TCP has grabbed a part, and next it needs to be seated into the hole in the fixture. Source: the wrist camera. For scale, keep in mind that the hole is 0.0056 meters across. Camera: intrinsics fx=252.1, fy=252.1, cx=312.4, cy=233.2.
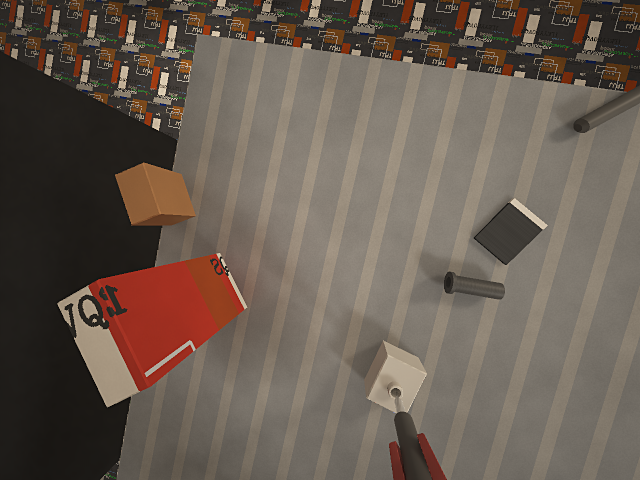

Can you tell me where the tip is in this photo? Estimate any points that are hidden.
[396, 396]

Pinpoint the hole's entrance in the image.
[395, 393]

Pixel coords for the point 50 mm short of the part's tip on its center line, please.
[416, 468]

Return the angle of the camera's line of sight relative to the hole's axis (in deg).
34°

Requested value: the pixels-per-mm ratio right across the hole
1.8

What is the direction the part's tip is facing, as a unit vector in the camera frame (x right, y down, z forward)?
[0.18, 0.11, 0.98]

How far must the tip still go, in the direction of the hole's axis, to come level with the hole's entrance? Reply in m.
0.002 m

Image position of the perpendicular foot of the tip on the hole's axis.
[396, 395]

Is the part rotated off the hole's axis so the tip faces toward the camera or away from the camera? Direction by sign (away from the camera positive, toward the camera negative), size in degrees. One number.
9
